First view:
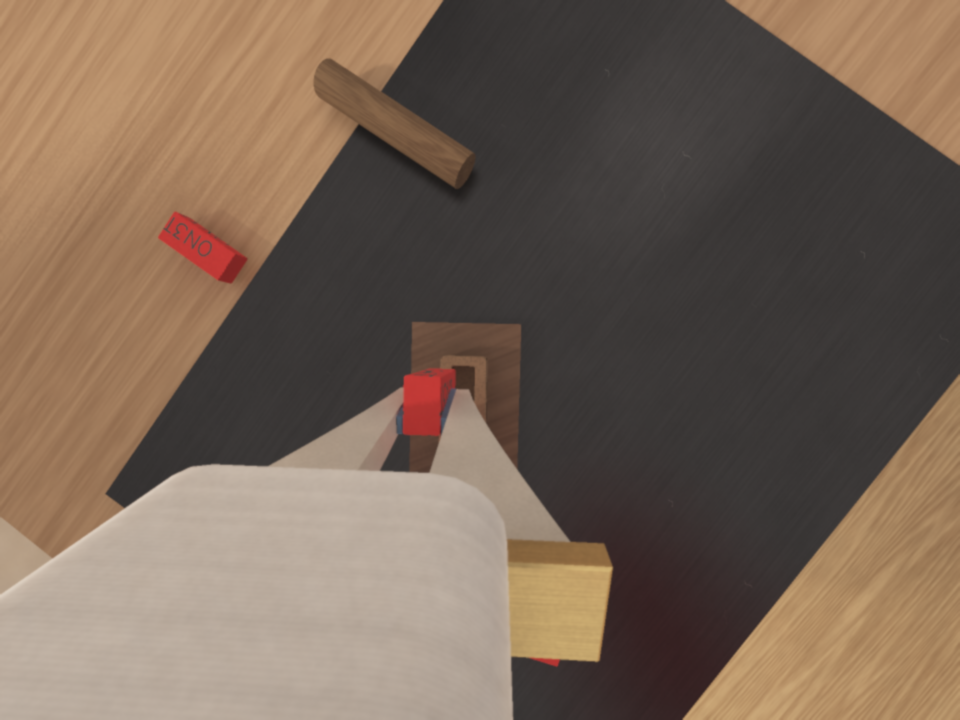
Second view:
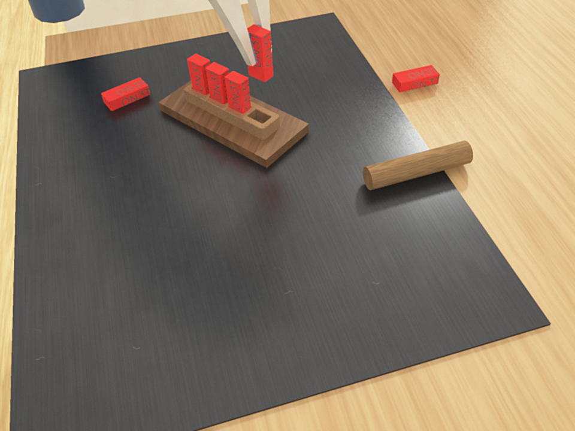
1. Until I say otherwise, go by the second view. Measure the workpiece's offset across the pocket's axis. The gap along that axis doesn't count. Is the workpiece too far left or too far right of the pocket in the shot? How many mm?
Right, 5.1 mm

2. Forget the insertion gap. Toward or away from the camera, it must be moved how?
Toward the camera

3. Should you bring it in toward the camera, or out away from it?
In toward the camera
